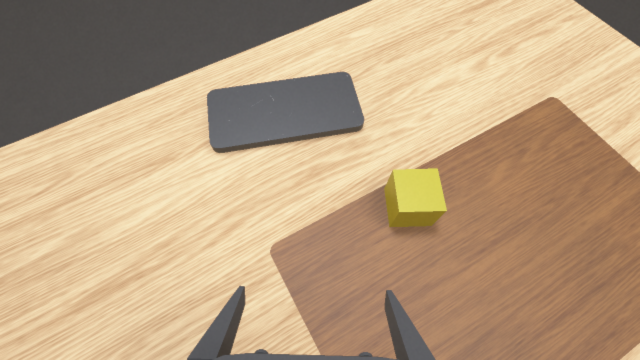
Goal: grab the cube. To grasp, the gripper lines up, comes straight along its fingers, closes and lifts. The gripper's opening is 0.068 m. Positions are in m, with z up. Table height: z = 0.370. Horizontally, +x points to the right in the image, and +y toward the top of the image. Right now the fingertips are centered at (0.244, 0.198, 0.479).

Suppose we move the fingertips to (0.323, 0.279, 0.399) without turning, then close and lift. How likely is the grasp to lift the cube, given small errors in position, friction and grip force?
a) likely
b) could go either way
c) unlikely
a

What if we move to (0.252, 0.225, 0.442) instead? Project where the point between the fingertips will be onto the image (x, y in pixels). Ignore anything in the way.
(328, 258)

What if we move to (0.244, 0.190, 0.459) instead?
(315, 317)

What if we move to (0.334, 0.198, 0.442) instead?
(468, 304)

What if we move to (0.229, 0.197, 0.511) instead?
(278, 290)

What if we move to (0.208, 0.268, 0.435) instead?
(265, 198)

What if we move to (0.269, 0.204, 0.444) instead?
(357, 294)

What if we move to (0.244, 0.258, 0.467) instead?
(315, 193)

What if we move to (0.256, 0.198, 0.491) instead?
(342, 293)
